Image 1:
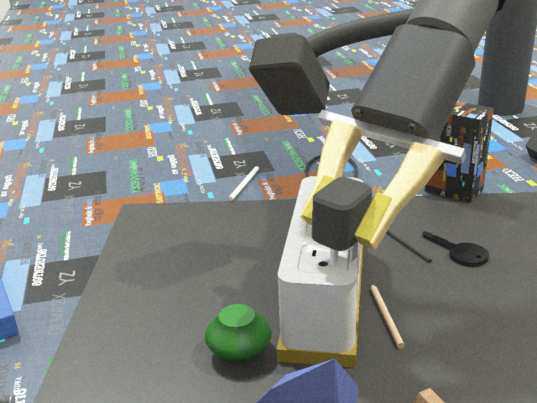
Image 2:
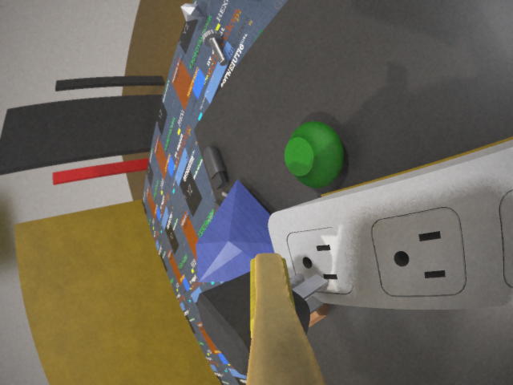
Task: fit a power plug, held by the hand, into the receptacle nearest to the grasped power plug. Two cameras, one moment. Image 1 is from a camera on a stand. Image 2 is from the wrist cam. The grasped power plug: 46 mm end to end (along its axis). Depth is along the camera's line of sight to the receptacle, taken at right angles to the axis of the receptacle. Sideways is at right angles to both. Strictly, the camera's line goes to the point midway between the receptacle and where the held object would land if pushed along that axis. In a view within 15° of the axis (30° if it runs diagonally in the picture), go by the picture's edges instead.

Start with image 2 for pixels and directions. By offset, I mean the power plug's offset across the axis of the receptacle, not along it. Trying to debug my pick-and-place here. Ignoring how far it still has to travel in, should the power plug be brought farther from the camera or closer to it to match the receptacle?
Closer
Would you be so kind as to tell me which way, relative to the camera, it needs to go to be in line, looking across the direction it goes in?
Toward the camera
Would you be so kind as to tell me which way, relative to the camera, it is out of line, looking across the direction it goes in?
Away from the camera
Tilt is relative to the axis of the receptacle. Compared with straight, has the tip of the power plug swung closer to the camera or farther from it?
closer
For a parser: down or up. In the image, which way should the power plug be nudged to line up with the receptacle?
up
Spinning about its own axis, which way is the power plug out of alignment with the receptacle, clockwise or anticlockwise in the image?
It's out clockwise.
